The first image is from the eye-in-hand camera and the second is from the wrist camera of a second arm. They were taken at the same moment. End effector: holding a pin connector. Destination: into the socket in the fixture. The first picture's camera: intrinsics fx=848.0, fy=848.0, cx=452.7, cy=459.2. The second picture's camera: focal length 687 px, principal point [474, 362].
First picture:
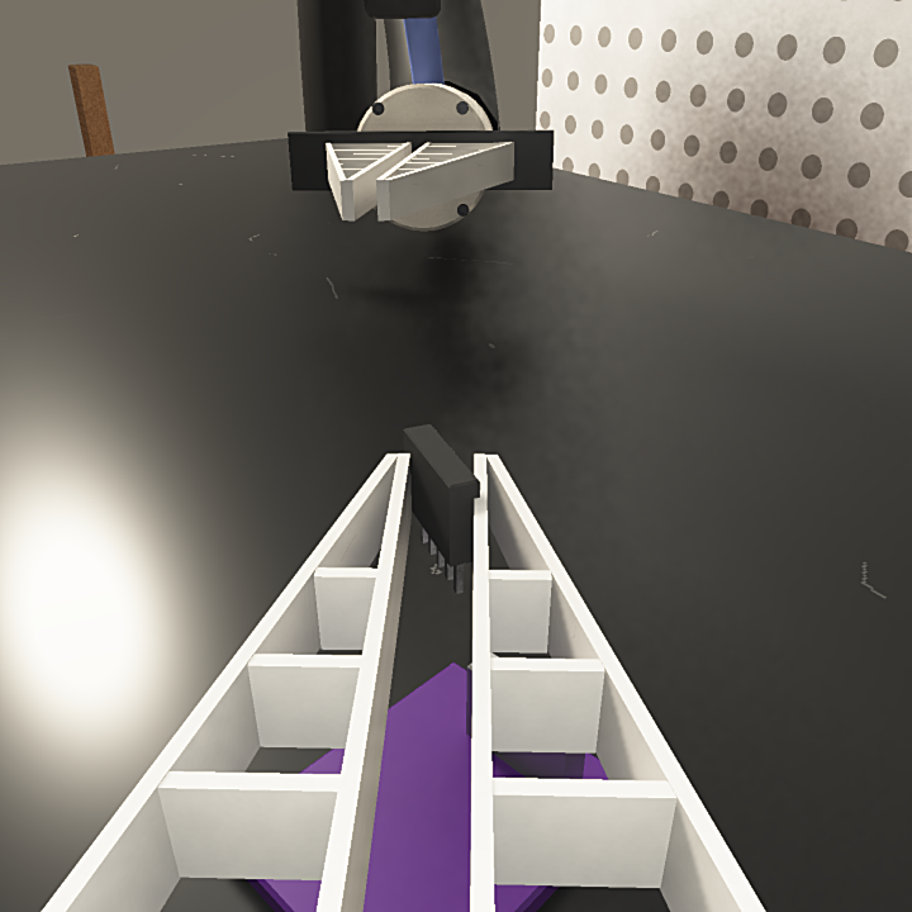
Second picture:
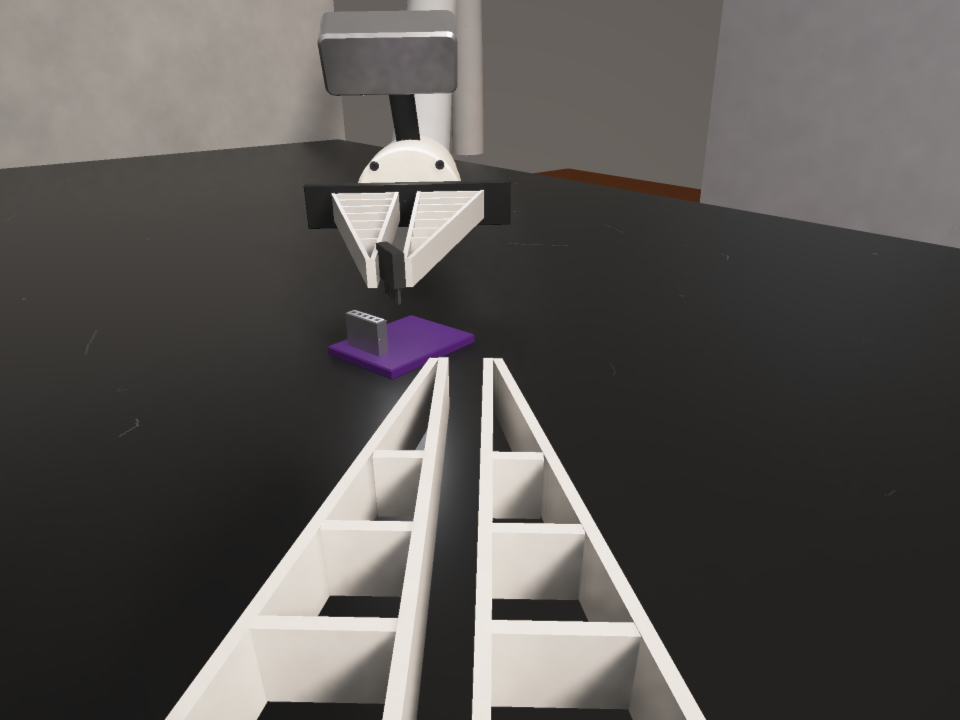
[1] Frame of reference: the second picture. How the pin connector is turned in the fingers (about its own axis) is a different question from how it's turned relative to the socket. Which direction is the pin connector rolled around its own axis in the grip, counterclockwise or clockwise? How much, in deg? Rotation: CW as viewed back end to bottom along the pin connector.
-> 24° counterclockwise

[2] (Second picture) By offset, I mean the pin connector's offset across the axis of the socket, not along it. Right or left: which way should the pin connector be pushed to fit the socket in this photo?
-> It should be pushed to the left.

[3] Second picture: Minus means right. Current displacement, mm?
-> -11.0 mm

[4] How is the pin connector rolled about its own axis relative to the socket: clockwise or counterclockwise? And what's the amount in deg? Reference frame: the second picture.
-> 24° clockwise

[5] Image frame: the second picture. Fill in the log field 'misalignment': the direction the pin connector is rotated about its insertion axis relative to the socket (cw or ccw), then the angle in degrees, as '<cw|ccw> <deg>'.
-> cw 24

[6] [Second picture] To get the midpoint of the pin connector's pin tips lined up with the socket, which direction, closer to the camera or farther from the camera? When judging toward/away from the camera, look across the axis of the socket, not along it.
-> Farther

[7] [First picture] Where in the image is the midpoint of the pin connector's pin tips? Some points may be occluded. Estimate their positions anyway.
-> [440, 564]

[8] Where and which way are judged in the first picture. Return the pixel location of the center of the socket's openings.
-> [526, 687]

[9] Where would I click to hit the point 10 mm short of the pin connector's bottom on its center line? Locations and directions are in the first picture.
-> [440, 509]

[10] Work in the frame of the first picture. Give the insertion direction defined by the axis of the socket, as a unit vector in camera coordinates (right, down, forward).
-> [0.00, 0.87, 0.48]

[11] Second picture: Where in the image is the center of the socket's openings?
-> [365, 315]

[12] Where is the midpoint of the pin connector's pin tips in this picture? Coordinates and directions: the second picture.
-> [392, 298]

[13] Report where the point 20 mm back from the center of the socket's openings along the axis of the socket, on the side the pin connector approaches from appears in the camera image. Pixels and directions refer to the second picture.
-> [361, 267]

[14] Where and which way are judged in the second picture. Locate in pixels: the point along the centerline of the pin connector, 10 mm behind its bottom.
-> [391, 272]

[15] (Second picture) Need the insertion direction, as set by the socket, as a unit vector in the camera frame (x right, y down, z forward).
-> [0.02, 0.91, 0.41]

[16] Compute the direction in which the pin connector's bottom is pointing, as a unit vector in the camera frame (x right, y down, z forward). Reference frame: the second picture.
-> [0.02, 0.91, 0.41]

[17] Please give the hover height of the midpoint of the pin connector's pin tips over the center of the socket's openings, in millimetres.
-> 11.7

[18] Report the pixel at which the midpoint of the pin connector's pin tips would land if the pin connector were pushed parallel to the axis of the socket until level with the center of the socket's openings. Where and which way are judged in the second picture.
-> [394, 327]

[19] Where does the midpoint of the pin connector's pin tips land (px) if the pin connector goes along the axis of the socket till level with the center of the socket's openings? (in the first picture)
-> [441, 624]

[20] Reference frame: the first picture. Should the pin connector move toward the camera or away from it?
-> toward
